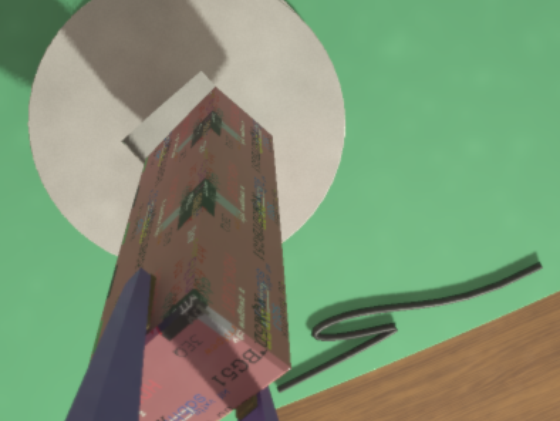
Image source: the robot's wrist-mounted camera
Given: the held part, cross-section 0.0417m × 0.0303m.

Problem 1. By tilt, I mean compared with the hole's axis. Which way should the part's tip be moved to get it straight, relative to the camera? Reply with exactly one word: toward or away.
away

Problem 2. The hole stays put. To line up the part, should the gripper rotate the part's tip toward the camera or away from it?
Rotate the tip 6° away from the camera.

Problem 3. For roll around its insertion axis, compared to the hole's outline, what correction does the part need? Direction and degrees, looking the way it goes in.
Clockwise 6°

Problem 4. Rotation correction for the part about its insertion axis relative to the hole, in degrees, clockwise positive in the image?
+6

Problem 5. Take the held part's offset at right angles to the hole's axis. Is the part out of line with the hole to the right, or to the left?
right

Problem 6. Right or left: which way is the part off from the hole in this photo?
It's off to the right.
